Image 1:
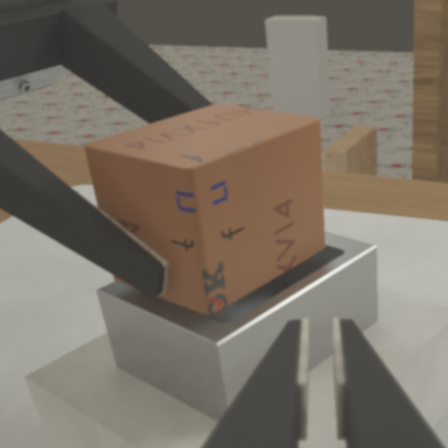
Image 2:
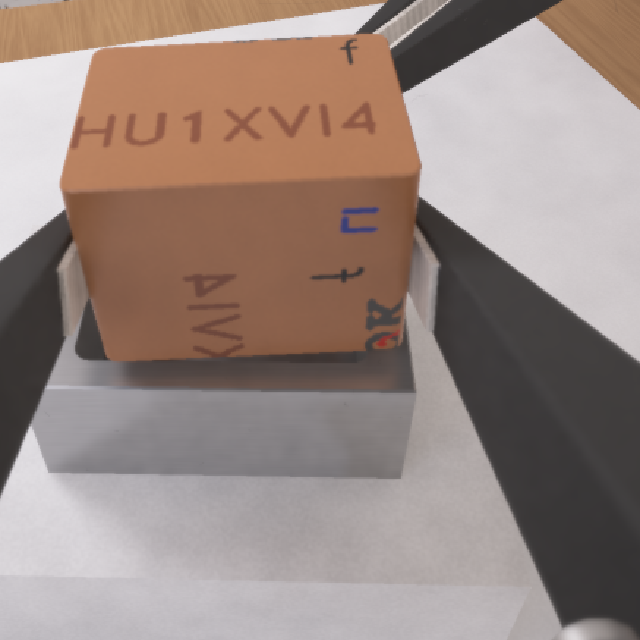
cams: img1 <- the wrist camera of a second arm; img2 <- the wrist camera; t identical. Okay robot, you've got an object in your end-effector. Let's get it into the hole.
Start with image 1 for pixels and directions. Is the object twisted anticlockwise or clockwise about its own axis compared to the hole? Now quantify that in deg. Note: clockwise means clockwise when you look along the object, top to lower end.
anticlockwise, 3°
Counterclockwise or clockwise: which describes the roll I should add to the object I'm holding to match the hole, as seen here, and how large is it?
Clockwise, 3°.
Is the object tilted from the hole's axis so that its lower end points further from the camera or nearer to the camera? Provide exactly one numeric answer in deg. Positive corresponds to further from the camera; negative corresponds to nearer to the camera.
-1
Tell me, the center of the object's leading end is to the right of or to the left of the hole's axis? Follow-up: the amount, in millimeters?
left, 5.6 mm
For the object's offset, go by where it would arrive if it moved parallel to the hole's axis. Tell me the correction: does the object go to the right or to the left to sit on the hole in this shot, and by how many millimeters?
To the right, 5.6 millimeters
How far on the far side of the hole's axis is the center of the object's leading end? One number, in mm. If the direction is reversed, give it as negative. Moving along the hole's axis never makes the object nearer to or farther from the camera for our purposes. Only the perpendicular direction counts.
-2.0
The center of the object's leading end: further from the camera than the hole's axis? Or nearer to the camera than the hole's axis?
nearer
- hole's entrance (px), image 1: [241, 267]
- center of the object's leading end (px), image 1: [223, 262]
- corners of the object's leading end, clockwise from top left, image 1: [110, 279], [233, 220], [329, 246], [209, 317]
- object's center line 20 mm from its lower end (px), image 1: [215, 201]
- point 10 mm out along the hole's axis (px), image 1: [237, 238]
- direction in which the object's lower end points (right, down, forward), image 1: [0.04, 0.84, 0.54]
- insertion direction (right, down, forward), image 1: [0.06, 0.83, 0.55]
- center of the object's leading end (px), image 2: [251, 273]
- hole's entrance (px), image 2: [226, 277]
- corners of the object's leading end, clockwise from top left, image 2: [127, 210], [374, 198], [404, 350], [103, 363]
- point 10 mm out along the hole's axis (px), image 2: [223, 242]
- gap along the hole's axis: 3.5 mm
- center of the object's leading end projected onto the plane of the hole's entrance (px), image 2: [252, 285]
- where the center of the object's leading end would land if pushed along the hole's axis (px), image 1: [224, 272]
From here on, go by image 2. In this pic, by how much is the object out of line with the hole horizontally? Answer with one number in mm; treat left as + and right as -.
-5.4 mm
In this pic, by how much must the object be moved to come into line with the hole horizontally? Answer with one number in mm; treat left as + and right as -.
+5.4 mm
